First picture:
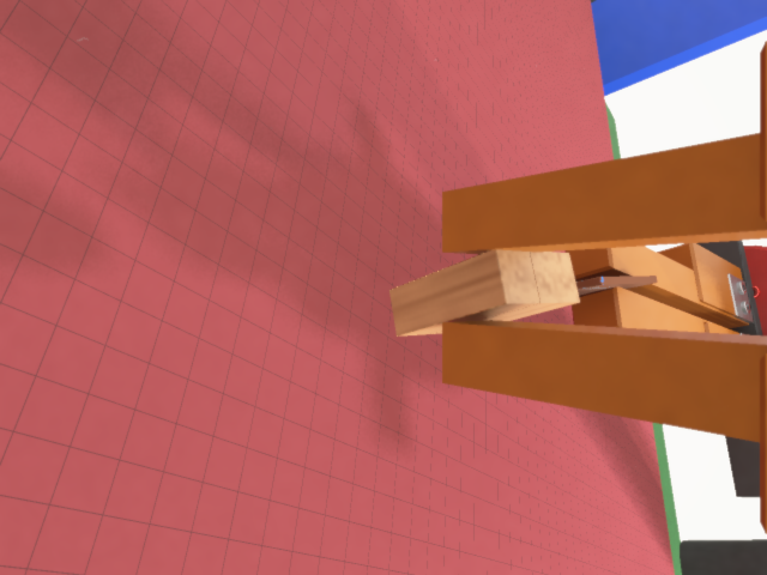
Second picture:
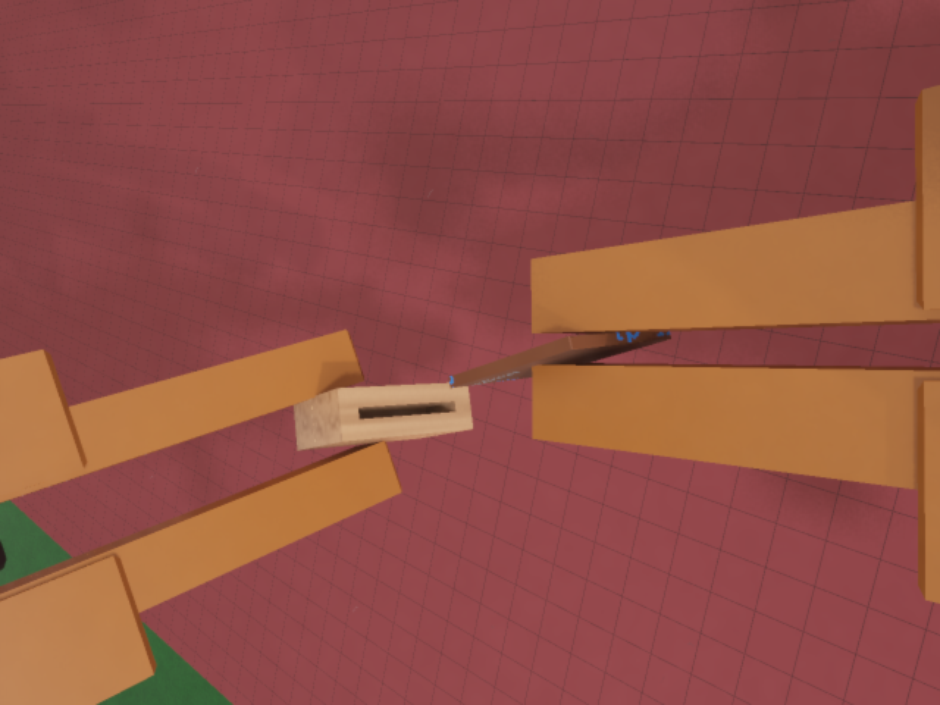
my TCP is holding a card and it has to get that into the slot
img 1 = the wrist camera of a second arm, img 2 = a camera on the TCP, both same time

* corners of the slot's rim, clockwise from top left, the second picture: (358, 407), (454, 401), (456, 411), (359, 419)
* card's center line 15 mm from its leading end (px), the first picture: (589, 287)
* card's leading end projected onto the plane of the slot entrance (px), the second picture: (427, 395)
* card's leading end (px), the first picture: (559, 289)
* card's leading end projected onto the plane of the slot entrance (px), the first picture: (496, 288)

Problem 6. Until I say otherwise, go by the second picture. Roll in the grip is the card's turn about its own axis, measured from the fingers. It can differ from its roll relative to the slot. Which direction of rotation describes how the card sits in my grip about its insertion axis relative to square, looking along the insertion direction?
Counterclockwise
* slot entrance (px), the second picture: (409, 409)
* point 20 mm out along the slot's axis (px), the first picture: (564, 295)
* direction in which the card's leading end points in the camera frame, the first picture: [-0.76, 0.02, -0.65]
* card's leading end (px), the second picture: (498, 376)

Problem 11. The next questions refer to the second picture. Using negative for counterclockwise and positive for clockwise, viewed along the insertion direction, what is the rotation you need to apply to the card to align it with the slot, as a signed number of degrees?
+4°

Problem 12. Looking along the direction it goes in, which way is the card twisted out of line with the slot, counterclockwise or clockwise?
It's twisted 4° counterclockwise out of line.
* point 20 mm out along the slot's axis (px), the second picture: (461, 397)
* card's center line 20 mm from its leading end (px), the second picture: (571, 353)
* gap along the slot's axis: 26.3 mm
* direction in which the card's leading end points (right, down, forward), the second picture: [-0.58, 0.22, 0.78]

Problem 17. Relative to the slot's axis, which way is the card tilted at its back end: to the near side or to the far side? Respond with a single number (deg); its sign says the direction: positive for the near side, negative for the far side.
-1
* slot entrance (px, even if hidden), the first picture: (514, 295)

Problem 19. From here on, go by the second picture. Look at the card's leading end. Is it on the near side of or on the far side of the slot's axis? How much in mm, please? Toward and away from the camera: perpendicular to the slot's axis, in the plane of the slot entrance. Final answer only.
5.4 mm to the far side

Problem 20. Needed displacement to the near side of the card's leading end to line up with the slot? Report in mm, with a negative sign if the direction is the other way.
5.4

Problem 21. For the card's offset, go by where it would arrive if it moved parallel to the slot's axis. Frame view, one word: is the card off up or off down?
up

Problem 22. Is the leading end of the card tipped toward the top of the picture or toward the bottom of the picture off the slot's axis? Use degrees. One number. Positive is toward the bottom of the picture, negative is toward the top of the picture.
2

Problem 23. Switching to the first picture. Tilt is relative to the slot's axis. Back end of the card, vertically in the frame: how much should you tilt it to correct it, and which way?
2°, down

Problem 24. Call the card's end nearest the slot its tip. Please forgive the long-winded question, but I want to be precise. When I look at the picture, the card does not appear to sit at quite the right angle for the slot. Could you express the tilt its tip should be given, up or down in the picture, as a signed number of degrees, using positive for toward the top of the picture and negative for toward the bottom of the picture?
+2°
